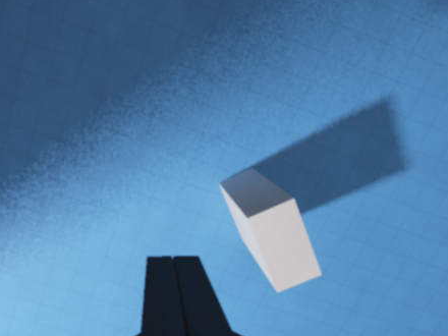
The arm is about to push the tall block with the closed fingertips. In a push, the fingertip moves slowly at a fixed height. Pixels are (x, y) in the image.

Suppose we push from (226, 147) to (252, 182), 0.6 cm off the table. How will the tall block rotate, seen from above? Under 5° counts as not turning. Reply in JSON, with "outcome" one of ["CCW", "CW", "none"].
{"outcome": "CW"}
